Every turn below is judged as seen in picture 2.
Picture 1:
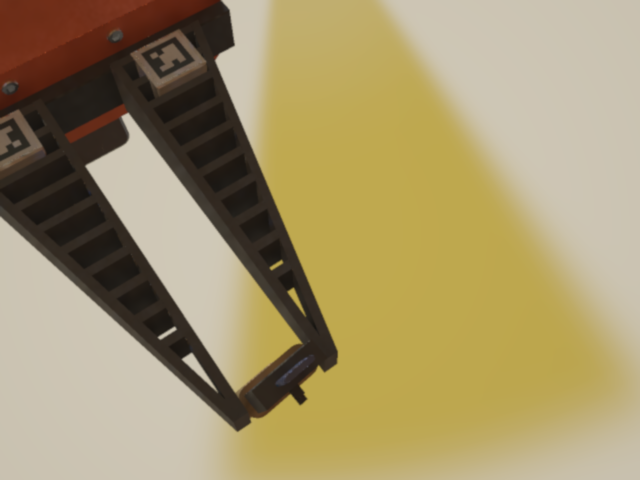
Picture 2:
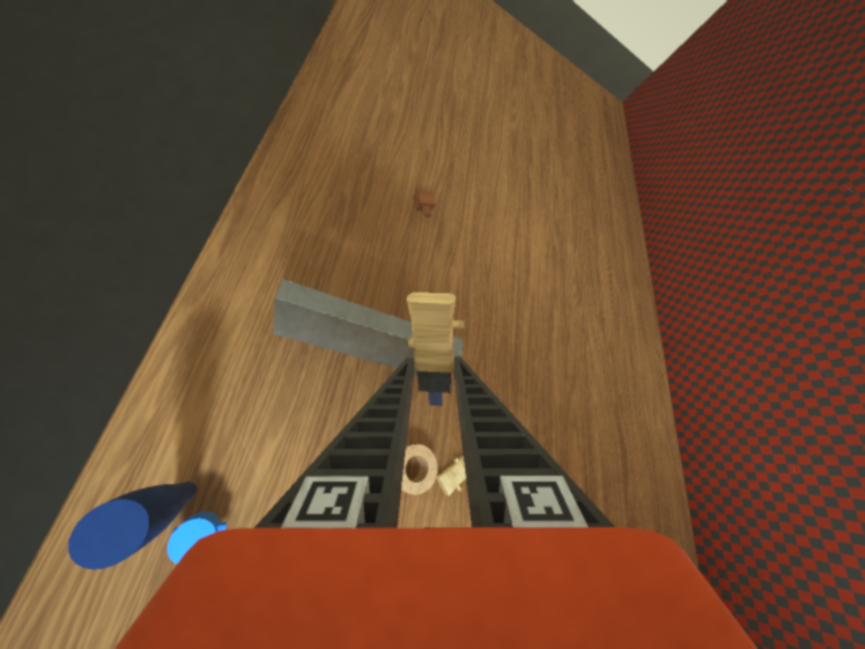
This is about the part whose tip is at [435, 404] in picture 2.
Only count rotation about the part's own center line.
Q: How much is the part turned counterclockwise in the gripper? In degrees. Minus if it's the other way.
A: -6.7
